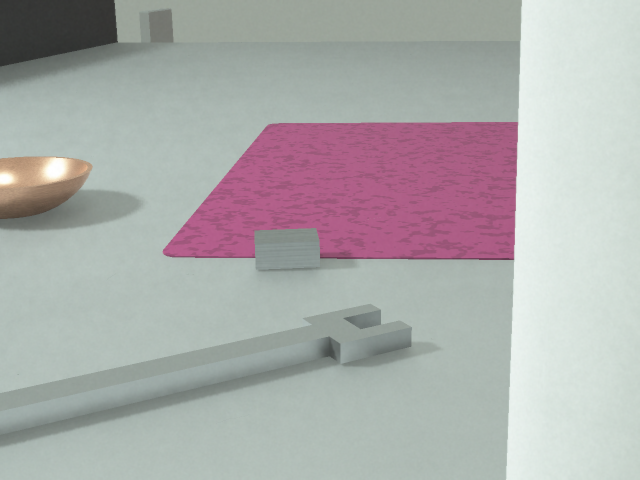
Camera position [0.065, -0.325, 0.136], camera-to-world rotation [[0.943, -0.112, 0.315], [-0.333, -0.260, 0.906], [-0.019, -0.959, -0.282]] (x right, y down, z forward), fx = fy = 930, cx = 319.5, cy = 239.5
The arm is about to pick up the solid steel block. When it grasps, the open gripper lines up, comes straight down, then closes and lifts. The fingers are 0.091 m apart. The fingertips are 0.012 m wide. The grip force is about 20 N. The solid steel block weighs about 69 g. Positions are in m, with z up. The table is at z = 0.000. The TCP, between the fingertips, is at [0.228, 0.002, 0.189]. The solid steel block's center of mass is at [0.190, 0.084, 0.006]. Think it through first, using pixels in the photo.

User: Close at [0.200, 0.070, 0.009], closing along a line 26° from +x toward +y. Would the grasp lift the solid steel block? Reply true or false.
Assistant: Open fingertips: [242, 270] and [380, 228]
Their height above the table: 0.009 m
Way in: clear.
The fingers overlap it by 0.004 m from their tips.
They meet a corner or a slope.
That's too steep for friction to hold.
Answer: false
